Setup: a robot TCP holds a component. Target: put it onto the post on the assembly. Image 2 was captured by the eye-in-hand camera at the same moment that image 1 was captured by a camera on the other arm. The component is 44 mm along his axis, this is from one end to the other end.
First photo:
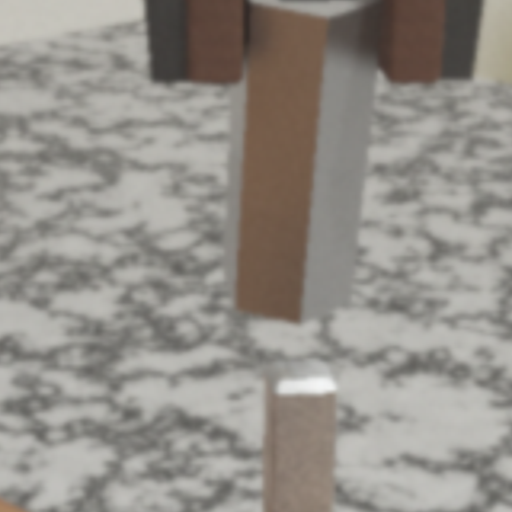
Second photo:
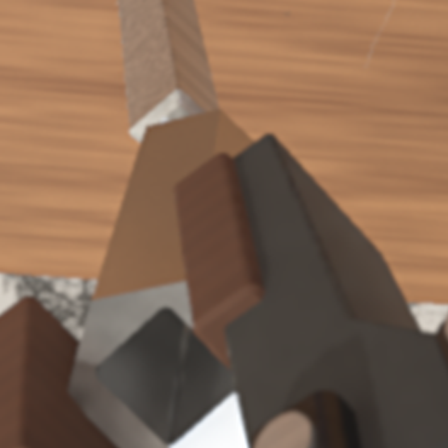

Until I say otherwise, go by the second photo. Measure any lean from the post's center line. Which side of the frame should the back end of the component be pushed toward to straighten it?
Right
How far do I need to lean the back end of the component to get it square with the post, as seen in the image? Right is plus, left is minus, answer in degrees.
8°
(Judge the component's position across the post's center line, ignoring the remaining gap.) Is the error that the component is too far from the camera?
No
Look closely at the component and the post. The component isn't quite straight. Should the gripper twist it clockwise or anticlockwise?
clockwise
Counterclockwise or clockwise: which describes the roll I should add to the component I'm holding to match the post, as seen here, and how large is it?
Clockwise, 3°.
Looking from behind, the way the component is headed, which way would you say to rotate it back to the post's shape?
Clockwise.
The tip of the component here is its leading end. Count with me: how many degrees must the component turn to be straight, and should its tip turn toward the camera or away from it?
11 degrees, toward the camera.
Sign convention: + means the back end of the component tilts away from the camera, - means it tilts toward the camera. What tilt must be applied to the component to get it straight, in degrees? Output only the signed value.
+11
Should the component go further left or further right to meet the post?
left
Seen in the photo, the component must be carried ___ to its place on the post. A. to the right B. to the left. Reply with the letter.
B
